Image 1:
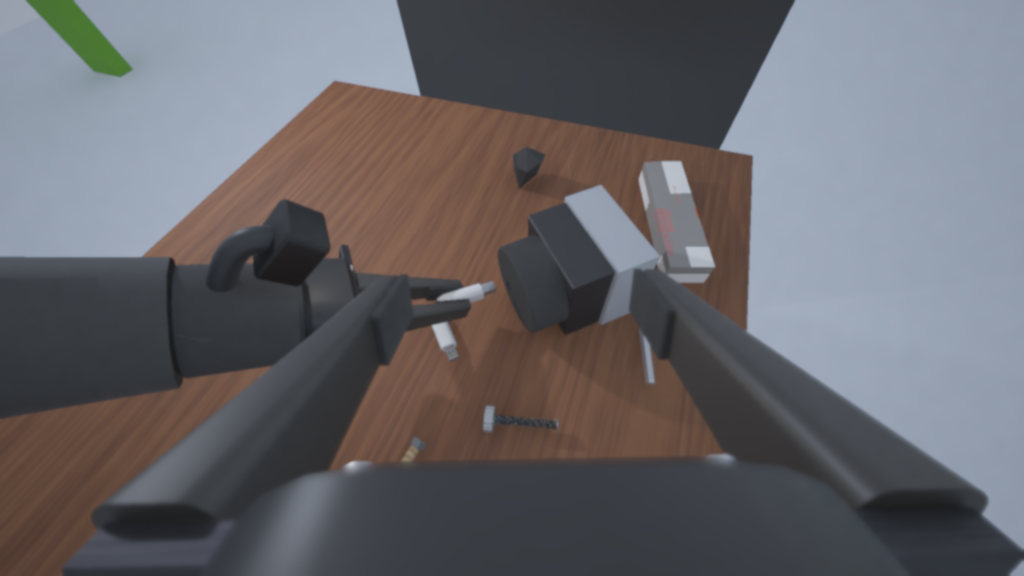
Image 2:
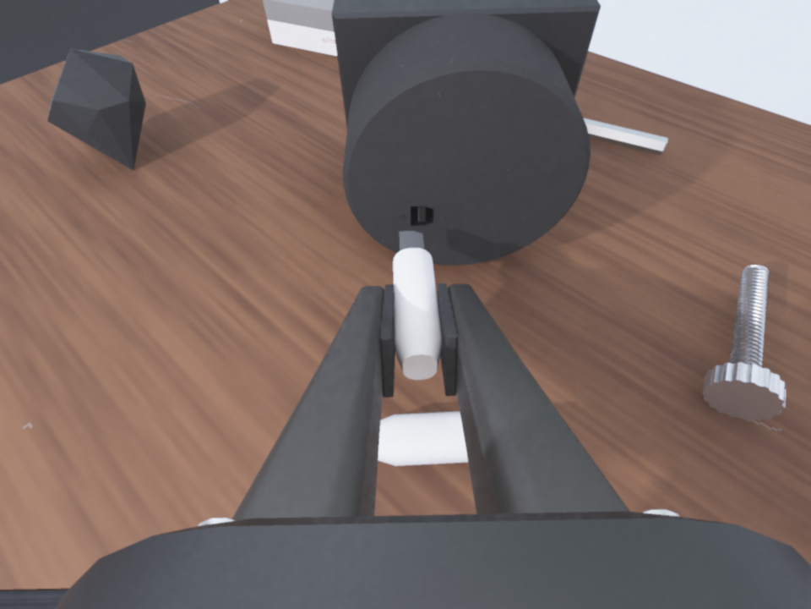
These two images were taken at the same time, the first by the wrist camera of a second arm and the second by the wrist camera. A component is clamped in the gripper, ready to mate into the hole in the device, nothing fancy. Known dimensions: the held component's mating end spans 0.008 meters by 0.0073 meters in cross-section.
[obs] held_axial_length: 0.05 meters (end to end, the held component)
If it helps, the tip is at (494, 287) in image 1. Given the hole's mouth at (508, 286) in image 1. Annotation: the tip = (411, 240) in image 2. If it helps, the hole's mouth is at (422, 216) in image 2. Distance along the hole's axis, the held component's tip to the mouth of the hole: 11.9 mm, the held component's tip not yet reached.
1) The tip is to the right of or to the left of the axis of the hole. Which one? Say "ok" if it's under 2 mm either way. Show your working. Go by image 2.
Tip at (411, 240), hole at (422, 216)
Gap along the axis ≈ 11.9 mm
Pushed straight in, it lands at (410, 215)
Its miss has a component of 11.8 px to the left
Scale that way ≈ 3.02 px/mm
Offset = 11.8 / 3.02 = 3.9 mm
Answer: left

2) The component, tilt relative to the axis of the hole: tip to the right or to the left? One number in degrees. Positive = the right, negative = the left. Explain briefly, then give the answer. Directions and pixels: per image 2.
Tip at (411, 240)
30 mm back along its center line: (415, 308)
If it were straight, that would be at (413, 319)
The difference has a component of 3.0 px to the right
At about 3.68 px/mm, that's 3.0 / 3.68 = 0.8 mm
Its tail end leans asin(0.8 / 30) = 2° that way, so its tip points to the left
Answer: -2

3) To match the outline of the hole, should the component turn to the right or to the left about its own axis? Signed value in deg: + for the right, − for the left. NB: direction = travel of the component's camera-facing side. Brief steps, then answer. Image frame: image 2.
Across its tip, its midline runs from (399, 241) to (422, 240)
Matched to the hole, that would run from (399, 241) to (422, 240)
So it's rolled about 0°
Answer: 0

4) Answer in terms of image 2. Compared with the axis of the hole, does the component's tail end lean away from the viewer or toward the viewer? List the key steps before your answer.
If it were straight, the component would be seen about 45° from end-on
It's seen about 37° from end-on
Its tail end leans 45 - 37 = 8° toward the viewer, so its tip points away from the viewer
Answer: toward
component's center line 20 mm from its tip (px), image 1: (472, 293)
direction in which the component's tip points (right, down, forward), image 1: [0.90, -0.29, 0.32]
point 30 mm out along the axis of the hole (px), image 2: (425, 286)
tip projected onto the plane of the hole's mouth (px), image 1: (506, 282)

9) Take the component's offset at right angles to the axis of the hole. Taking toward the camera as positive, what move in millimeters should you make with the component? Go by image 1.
1.6 mm
